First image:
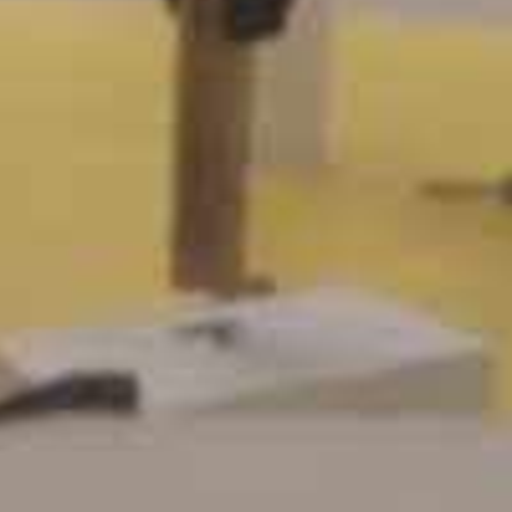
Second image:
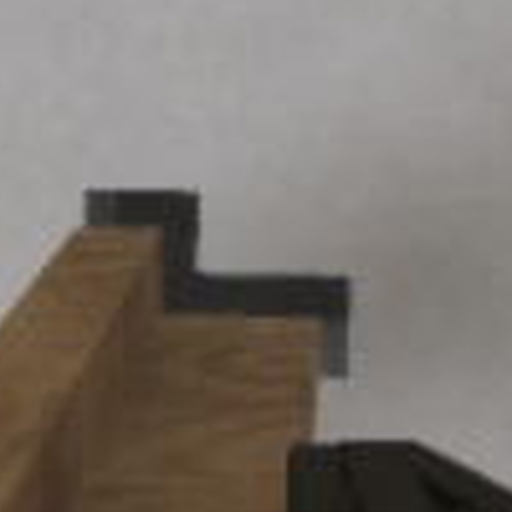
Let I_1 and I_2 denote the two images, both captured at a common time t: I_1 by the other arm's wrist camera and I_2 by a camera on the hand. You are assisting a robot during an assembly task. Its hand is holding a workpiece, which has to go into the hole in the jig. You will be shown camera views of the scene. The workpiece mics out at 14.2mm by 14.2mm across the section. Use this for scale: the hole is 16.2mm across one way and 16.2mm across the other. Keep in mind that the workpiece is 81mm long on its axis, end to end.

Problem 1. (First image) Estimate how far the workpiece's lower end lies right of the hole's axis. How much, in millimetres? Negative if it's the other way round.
-0.4
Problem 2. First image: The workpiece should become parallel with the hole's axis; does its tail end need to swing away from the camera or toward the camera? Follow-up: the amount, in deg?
0°
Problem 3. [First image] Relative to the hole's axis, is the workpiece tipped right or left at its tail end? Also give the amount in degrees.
0°
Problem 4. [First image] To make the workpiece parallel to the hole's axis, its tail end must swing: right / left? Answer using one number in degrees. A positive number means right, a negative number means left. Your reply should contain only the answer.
0
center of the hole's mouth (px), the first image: [218, 334]
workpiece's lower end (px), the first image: [217, 294]
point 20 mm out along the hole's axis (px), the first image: [220, 237]
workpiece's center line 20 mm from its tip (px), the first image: [220, 195]
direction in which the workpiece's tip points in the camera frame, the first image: [-0.09, 0.93, 0.35]
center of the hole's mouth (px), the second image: [216, 324]
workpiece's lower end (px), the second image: [197, 349]
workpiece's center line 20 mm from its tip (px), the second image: [174, 413]
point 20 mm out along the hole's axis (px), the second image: [193, 383]
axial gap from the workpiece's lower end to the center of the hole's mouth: 8.3 mm
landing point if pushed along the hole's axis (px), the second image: [206, 326]
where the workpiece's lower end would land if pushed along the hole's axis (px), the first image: [216, 334]
